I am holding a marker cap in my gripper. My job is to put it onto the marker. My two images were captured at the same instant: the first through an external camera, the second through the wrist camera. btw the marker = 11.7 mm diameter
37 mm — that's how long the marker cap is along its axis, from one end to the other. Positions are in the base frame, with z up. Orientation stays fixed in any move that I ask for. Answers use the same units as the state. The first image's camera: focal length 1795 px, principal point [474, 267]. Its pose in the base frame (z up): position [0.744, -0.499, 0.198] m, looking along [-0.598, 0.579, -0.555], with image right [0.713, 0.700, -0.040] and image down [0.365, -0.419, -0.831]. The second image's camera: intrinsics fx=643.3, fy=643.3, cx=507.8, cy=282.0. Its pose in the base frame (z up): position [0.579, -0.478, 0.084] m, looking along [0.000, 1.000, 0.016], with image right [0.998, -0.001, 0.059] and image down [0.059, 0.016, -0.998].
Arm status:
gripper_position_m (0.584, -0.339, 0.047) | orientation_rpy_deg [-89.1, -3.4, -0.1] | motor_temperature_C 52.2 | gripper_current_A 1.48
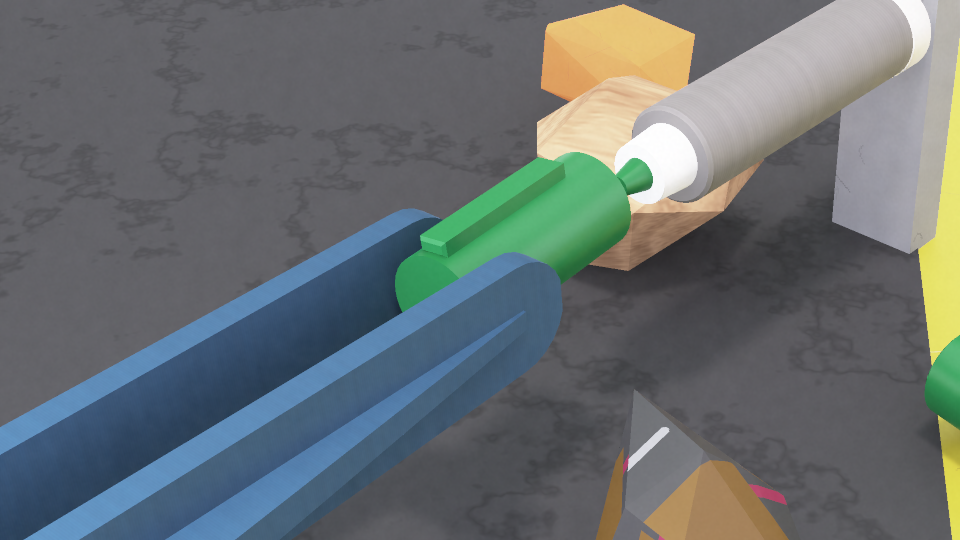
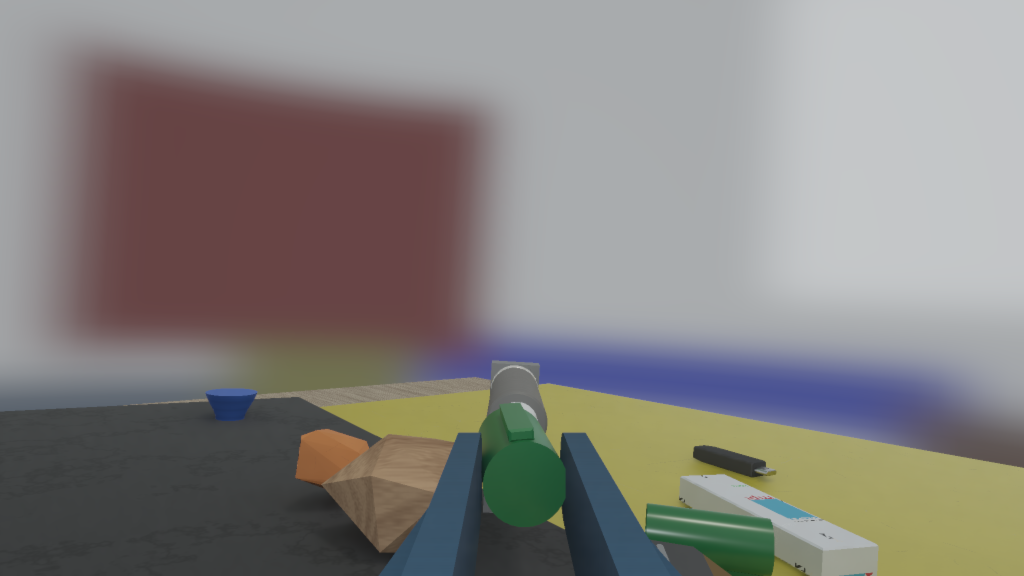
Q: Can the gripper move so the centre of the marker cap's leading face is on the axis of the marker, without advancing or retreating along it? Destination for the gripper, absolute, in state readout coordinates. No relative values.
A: (0.586, -0.339, 0.048)

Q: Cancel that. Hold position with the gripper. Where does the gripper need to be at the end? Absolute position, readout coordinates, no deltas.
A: (0.584, -0.339, 0.047)
